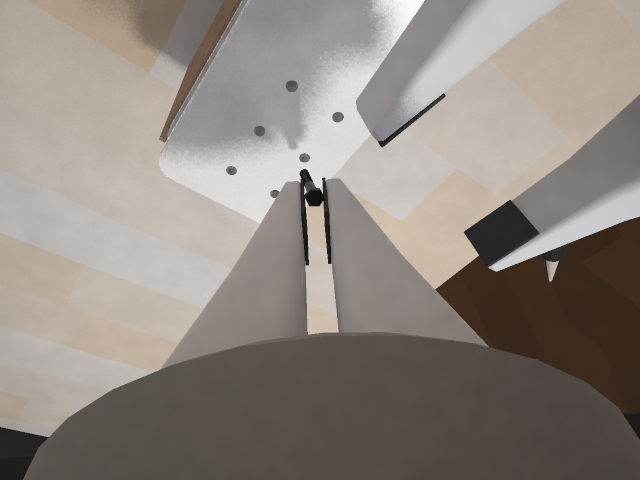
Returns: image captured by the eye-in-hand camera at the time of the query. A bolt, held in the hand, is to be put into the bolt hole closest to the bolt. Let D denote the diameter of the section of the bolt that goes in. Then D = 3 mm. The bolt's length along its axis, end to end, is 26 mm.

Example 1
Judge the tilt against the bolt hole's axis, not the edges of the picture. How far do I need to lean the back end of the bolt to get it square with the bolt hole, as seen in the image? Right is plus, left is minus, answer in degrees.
-6°
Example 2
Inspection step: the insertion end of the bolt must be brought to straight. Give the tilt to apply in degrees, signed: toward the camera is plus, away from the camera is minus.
19°
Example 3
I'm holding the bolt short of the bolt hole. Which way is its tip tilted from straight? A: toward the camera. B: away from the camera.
B
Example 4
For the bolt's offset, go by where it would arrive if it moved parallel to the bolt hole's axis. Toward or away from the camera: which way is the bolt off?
Toward the camera
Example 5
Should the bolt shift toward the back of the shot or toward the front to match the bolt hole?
Toward the back
